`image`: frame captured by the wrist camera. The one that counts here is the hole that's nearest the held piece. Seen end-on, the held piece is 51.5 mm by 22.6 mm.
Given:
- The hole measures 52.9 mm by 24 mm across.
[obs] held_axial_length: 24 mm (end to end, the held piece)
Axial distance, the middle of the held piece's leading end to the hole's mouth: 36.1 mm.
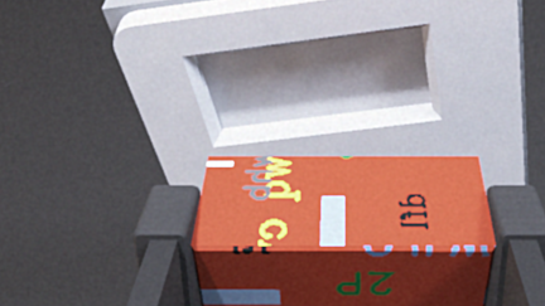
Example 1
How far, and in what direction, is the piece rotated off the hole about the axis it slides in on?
9.3 degrees clockwise

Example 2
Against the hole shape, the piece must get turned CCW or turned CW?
CCW

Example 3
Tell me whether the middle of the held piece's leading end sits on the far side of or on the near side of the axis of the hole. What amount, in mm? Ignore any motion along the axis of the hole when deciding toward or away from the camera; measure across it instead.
near side, 1 mm

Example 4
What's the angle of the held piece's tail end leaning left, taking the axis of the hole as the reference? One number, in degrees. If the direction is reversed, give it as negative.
-0.3

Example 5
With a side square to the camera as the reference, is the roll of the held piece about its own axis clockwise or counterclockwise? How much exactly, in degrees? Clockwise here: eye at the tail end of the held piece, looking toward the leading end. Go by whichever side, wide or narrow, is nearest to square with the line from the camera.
counterclockwise, 0.1°

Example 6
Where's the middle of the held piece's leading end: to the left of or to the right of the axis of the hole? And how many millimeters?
right, 7 mm

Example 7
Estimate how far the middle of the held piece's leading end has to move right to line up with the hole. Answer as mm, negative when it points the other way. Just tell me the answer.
-7

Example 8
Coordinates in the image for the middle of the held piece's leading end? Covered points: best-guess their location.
[343, 195]

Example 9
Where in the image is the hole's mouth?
[315, 88]

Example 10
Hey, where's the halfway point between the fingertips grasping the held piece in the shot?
[343, 242]

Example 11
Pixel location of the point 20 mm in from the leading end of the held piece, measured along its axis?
[343, 275]

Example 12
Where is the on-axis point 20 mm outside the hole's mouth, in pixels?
[312, 144]

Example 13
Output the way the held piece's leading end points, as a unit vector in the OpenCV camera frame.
[0.00, -0.62, 0.79]

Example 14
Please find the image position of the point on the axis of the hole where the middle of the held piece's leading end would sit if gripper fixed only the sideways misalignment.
[309, 198]

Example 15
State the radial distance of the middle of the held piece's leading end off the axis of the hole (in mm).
7 mm
